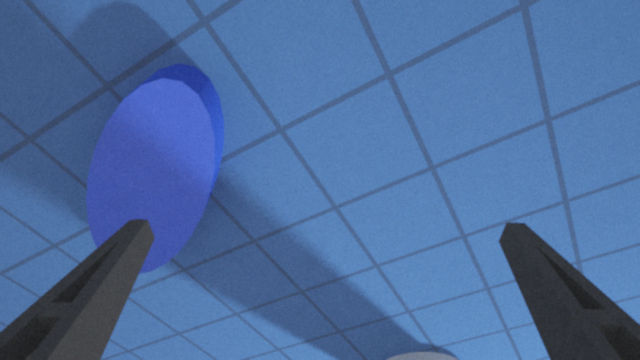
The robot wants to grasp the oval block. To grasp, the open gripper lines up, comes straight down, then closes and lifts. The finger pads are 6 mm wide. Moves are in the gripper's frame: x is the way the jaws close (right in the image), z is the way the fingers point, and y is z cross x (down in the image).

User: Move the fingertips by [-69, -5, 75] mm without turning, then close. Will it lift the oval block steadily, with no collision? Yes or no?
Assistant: No

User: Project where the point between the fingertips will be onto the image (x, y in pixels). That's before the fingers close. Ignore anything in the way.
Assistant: [157, 92]

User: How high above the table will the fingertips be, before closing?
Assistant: 23 mm

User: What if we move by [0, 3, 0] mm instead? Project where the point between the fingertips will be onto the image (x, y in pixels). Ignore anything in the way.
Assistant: [325, 238]

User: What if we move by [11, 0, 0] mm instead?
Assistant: [371, 230]

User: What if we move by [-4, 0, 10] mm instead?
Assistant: [311, 203]

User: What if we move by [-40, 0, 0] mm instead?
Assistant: [166, 229]

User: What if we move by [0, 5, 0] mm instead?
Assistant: [325, 244]
